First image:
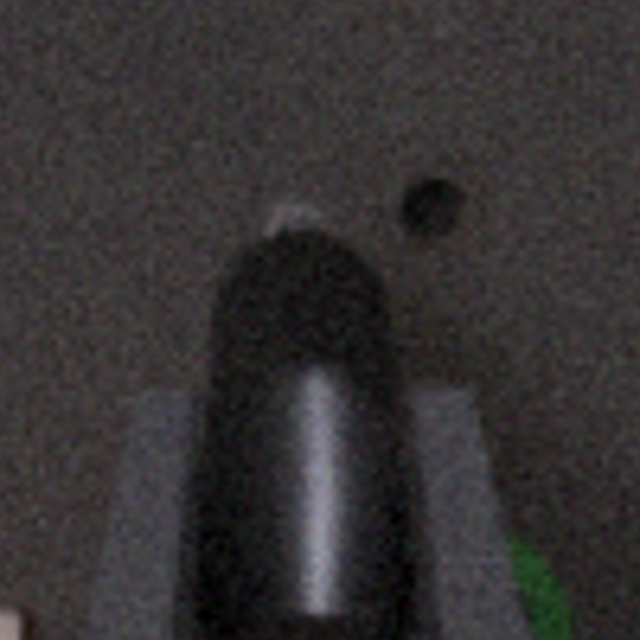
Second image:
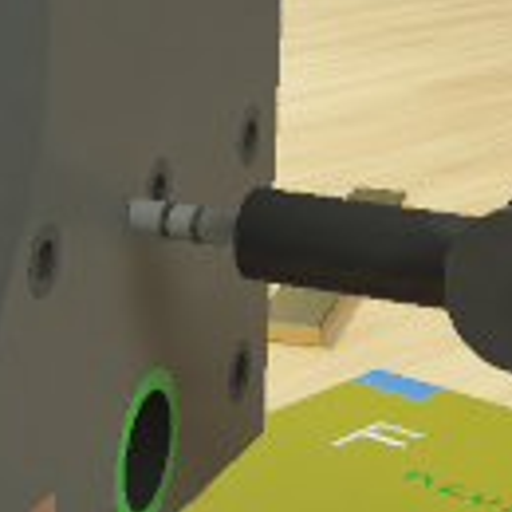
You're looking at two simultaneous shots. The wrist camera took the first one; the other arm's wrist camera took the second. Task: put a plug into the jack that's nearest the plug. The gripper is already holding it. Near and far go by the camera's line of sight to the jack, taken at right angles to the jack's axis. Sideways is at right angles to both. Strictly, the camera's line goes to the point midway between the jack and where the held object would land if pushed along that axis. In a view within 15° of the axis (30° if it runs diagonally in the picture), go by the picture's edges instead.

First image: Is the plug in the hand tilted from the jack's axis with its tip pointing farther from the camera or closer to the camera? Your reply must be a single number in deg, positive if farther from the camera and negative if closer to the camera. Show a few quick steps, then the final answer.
If it were straight, the plug would be seen about 22° from end-on
It's seen about 18° from end-on
Its rear end leans 22 - 18 = 4° closer to the camera, so its tip points farther from the camera
=> 4

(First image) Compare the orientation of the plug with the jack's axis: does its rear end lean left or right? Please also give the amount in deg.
6 degrees left

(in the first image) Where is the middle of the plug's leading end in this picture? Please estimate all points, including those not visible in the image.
[298, 226]

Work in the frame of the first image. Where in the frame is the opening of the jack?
[432, 209]

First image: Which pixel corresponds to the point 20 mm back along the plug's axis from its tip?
[301, 356]

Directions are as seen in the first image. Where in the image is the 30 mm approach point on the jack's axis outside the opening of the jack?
[547, 432]

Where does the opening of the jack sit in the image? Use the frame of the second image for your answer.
[157, 192]

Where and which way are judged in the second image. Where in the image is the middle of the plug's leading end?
[131, 214]

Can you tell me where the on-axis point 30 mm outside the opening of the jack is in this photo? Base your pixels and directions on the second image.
[436, 231]

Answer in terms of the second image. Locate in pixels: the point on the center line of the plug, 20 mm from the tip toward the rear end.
[309, 241]

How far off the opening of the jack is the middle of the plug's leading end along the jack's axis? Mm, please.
0.3 mm

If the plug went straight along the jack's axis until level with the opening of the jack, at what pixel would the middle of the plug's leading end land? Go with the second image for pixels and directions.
[129, 214]

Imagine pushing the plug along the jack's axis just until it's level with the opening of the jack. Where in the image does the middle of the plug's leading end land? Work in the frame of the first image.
[298, 225]

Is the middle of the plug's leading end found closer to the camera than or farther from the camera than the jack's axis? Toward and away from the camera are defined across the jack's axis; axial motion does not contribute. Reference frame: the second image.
Closer

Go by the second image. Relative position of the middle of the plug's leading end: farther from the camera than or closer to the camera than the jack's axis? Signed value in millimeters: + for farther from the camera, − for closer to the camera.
-7.1
